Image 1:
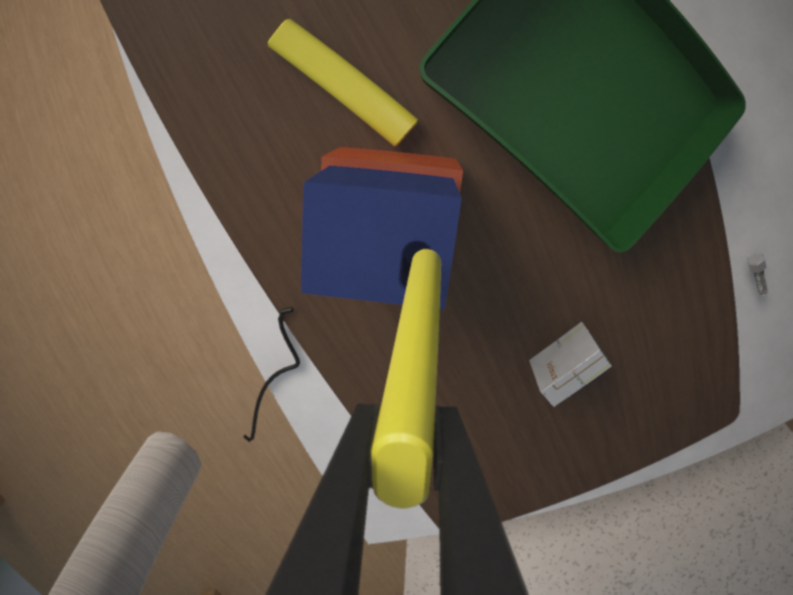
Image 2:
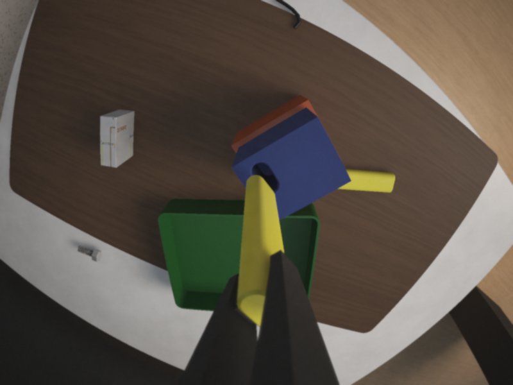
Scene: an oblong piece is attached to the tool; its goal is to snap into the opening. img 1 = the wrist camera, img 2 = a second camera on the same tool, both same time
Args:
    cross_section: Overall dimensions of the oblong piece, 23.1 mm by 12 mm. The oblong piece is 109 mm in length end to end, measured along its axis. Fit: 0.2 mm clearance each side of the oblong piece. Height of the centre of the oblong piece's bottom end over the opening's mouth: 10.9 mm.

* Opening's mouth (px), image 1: x=416, y=268
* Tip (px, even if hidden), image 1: x=426, y=274
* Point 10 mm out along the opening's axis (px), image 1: x=415, y=276
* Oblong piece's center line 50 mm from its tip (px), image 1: x=419, y=334
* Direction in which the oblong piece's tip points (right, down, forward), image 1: [0.11, -0.42, 0.90]
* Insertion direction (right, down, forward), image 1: [0.06, -0.42, 0.91]
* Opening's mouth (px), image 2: x=264, y=178
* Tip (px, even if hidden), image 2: x=260, y=189
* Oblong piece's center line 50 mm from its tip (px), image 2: x=262, y=226
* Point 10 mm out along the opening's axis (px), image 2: x=264, y=183
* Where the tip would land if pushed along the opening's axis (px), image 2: x=261, y=183
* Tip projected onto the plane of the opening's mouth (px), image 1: x=426, y=265
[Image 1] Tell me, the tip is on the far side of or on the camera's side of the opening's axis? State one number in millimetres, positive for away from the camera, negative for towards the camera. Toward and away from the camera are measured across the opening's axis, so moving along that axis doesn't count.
-1.3
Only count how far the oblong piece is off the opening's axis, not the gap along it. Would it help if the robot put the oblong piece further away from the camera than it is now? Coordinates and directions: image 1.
Yes
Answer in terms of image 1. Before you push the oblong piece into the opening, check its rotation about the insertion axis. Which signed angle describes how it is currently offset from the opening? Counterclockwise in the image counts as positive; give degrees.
+4.7°
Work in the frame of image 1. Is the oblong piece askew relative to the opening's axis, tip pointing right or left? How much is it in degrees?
Right, 2.6°
